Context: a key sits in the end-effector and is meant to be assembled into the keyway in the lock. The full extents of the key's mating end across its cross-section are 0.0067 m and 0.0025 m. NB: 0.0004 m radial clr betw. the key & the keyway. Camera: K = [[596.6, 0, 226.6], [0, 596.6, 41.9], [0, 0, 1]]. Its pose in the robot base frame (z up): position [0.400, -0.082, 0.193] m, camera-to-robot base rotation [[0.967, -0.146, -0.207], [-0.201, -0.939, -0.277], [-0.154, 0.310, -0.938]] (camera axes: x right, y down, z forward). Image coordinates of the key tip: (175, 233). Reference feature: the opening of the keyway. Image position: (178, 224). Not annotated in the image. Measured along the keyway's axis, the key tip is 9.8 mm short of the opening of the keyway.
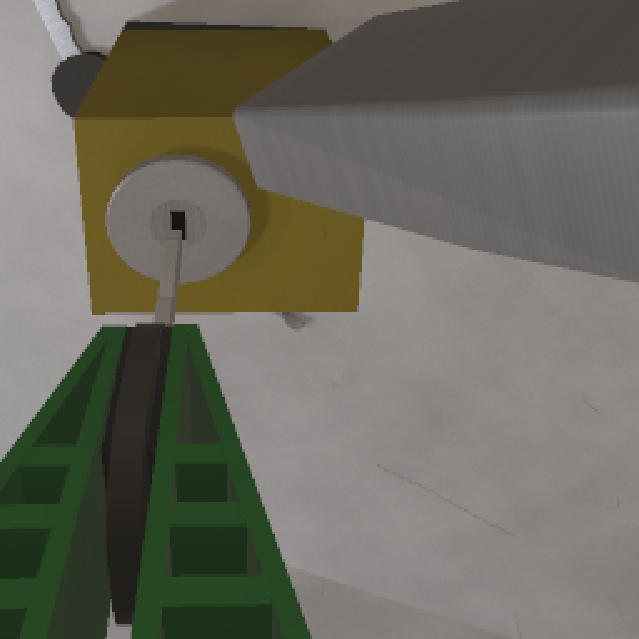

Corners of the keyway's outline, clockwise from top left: (170, 210), (185, 210), (186, 239), (171, 239)
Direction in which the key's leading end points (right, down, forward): [0.00, -0.31, 0.95]
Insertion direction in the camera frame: [-0.01, -0.31, 0.95]
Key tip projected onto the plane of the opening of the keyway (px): (179, 205)
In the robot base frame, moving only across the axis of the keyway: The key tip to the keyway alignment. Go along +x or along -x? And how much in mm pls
-x, 1.4 mm
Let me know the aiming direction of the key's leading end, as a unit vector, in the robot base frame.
[-0.15, 0.02, -0.99]
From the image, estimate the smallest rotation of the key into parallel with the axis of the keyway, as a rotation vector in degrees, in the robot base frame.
[0, 0, 0]
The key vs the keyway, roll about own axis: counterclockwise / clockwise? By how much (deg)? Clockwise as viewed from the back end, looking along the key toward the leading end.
0 deg
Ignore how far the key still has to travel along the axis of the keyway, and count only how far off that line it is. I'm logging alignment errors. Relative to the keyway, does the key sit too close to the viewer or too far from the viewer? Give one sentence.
It sits too close to the viewer.
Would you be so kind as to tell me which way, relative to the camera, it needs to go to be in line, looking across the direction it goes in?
Away from the camera
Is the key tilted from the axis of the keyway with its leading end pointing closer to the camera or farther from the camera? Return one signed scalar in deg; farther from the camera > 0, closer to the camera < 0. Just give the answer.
0
